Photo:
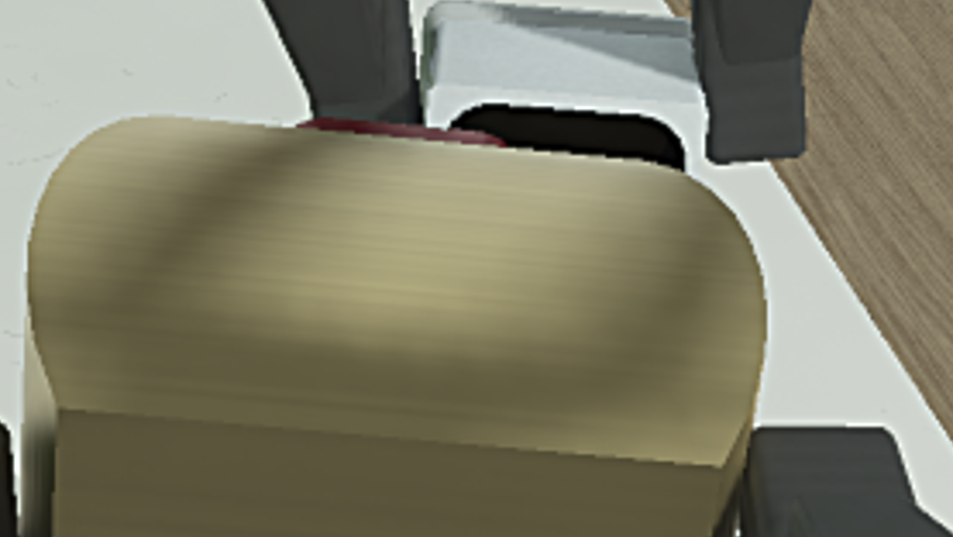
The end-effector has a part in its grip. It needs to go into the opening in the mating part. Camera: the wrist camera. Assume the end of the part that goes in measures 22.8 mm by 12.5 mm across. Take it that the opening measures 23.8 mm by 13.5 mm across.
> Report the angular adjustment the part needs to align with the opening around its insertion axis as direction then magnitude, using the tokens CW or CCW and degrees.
CCW 2

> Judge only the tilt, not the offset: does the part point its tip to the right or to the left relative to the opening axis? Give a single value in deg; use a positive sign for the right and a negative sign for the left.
-2

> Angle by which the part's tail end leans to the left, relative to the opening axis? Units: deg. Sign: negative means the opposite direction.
-2

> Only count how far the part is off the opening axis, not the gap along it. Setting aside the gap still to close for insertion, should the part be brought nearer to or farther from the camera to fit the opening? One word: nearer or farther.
farther
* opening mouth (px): (561, 176)
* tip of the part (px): (396, 185)
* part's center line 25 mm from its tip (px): (391, 280)
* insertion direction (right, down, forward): [0.01, -0.39, 0.92]
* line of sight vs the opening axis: 18°
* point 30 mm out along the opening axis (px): (567, 286)
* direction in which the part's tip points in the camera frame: [-0.03, -0.39, 0.92]
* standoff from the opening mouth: 0.008 m
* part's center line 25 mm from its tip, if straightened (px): (382, 280)
